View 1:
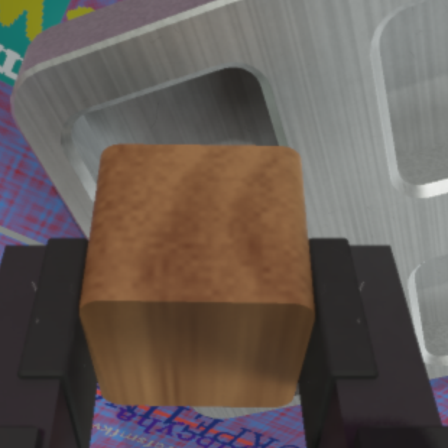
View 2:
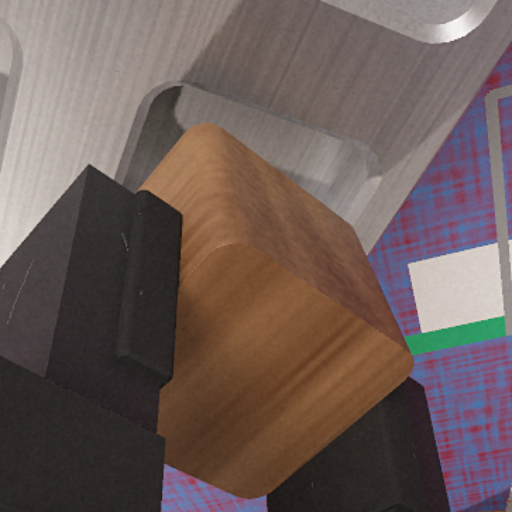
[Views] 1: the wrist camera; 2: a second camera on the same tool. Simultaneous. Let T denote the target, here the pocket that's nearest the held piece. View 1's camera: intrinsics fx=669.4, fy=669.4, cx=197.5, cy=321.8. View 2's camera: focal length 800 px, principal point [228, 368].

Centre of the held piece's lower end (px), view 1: [200, 214]
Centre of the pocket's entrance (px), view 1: [188, 178]
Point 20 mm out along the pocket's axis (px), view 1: [187, 238]
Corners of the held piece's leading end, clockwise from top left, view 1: [97, 143], [304, 146], [282, 270], [118, 268]
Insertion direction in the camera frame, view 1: [0.00, -0.74, 0.67]
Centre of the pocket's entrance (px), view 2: [231, 214]
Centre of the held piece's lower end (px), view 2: [217, 256]
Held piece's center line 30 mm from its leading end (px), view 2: [240, 369]
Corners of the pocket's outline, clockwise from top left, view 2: [160, 81], [383, 161], [286, 317], [96, 262]
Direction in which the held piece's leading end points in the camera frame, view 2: [-0.12, -0.66, 0.74]
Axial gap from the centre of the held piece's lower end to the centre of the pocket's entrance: 13.4 mm
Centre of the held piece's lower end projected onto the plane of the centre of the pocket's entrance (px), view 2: [217, 209]
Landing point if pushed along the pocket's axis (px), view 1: [200, 175]

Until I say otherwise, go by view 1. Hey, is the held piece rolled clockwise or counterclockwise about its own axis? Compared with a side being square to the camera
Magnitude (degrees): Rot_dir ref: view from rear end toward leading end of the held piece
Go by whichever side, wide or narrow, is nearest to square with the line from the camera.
Counterclockwise, 1 degree

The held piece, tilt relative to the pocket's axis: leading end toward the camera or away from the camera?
Toward

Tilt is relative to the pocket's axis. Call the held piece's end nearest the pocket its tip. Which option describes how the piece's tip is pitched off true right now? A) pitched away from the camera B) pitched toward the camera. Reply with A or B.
B

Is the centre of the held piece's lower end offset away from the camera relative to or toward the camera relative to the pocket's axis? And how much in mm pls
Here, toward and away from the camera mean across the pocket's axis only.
Toward, 0.8 mm

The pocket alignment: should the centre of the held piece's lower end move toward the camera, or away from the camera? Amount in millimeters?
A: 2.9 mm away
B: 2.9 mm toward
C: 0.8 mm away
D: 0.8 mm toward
C

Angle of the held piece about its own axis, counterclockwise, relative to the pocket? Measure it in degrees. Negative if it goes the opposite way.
-19
